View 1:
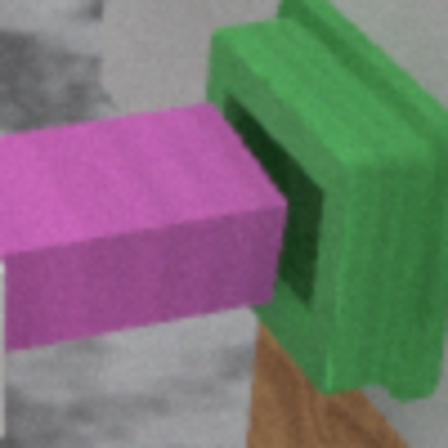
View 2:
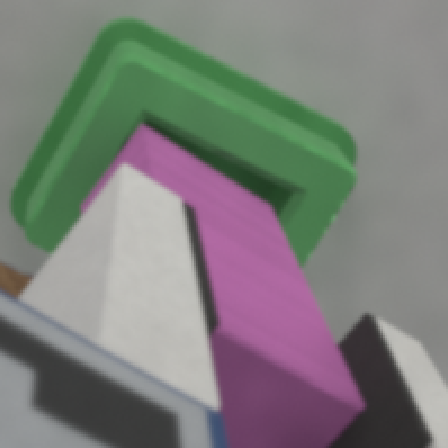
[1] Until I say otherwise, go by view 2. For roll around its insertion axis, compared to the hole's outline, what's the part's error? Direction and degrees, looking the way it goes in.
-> Clockwise 6°
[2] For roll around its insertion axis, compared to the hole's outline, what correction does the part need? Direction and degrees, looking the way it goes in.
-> Counterclockwise 6°
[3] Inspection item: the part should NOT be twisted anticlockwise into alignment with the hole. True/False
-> False
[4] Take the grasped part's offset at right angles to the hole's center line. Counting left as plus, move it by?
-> -1.5 mm
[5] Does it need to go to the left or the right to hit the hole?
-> right
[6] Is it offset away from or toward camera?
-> Toward
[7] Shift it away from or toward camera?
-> Away
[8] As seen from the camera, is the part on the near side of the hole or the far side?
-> near
